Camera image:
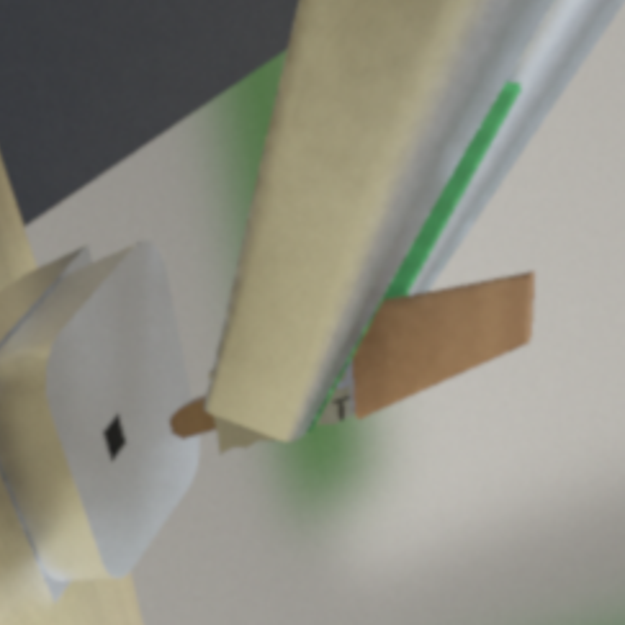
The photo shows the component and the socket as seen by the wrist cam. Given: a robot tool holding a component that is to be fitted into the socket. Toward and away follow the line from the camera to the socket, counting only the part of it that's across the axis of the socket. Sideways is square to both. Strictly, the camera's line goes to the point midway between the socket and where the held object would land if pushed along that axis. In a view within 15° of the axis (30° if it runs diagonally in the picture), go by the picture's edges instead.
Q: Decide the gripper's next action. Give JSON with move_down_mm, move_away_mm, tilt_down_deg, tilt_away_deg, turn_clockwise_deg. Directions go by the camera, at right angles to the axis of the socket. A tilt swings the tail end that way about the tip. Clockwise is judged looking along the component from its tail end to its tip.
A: {"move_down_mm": 0.2, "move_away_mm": 1.6, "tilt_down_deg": 5, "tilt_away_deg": 4, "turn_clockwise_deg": -16}

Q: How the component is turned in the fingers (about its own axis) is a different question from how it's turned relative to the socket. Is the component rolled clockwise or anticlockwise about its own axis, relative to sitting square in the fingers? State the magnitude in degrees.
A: Hard to tell from this view: probably between 27 degrees clockwise and 11 degrees anticlockwise. A closer look or another angle would help.

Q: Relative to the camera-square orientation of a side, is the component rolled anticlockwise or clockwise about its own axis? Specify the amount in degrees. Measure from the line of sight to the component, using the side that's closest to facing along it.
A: Hard to tell from this view: probably between 23 degrees clockwise and 14 degrees anticlockwise. I'd look again from closer, or from another side.
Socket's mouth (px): (115,437)
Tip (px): (173,424)
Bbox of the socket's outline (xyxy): [103, 414, 125, 461]
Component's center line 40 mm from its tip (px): (512,314)
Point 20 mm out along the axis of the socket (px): (235,411)
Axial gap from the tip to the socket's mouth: 11.3 mm
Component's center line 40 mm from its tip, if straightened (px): (514,350)
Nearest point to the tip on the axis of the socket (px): (178,424)
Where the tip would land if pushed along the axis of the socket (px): (110,437)
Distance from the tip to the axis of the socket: 1.6 mm
